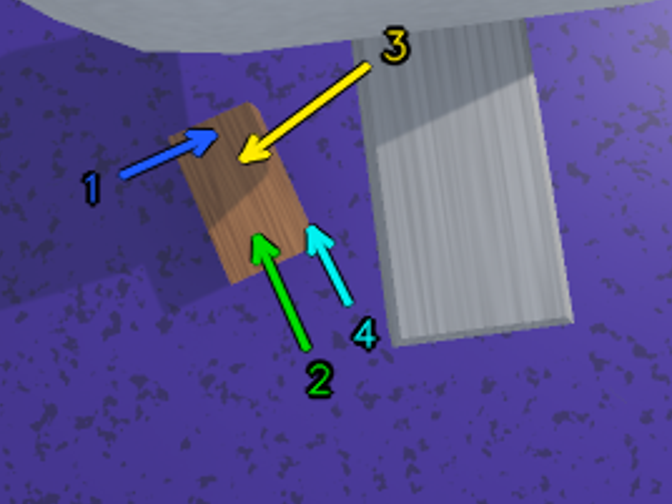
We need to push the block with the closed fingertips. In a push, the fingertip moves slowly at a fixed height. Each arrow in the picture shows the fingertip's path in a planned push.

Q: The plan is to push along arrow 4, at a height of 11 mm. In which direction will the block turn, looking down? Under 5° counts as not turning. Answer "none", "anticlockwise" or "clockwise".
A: anticlockwise

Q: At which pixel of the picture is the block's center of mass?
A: [245, 191]
